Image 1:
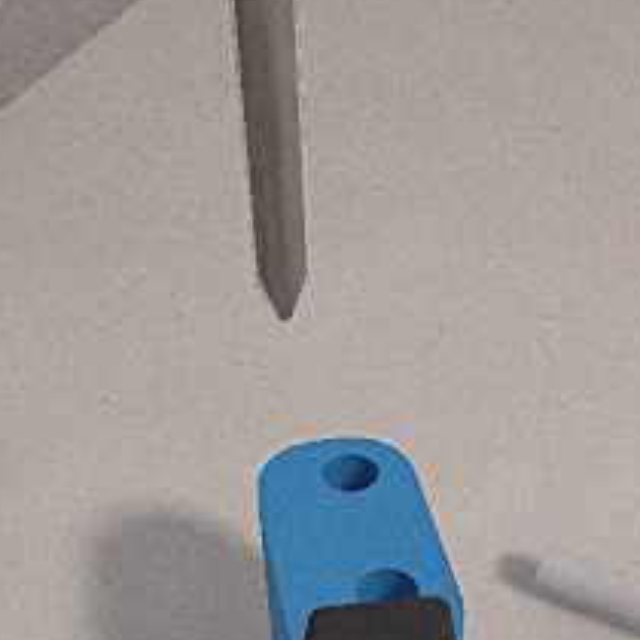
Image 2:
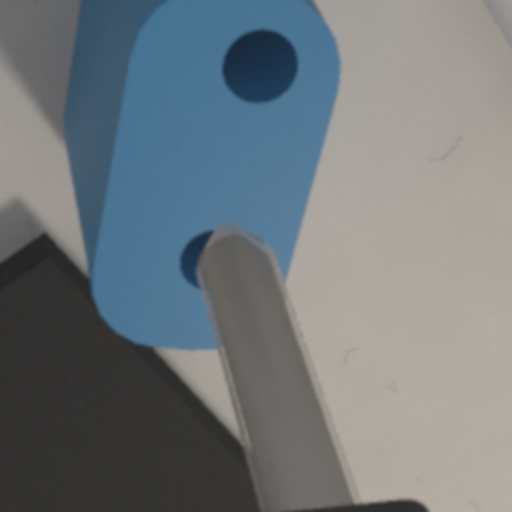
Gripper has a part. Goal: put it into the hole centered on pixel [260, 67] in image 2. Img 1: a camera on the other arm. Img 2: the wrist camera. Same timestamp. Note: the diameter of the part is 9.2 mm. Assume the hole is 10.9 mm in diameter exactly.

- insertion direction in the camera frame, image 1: [0.01, 0.71, 0.70]
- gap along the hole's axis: 39.1 mm
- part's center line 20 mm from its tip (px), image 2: (255, 327)
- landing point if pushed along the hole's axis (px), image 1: (298, 498)
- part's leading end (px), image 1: (285, 320)
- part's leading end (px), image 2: (225, 230)
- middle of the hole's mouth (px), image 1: (350, 472)
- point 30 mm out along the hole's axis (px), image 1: (346, 341)
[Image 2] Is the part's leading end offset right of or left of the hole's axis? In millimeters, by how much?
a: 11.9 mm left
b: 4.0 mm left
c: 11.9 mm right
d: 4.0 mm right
a
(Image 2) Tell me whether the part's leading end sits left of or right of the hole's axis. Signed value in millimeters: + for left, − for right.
11.9
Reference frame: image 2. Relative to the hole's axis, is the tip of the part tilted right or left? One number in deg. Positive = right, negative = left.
1
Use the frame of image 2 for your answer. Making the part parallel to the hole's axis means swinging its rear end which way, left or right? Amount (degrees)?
1° right
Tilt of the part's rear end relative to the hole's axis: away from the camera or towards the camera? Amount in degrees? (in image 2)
1° away
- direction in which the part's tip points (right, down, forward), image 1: [0.01, 0.69, 0.72]
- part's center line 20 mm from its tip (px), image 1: (277, 210)
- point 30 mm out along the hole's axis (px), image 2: (306, 167)
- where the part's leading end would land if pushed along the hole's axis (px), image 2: (177, 88)
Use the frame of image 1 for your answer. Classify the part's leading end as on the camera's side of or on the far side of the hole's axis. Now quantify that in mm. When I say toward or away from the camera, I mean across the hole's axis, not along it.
6.6 mm to the camera's side
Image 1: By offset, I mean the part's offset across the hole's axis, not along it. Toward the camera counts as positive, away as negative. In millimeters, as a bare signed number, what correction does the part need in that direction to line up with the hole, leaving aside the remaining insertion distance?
-6.6
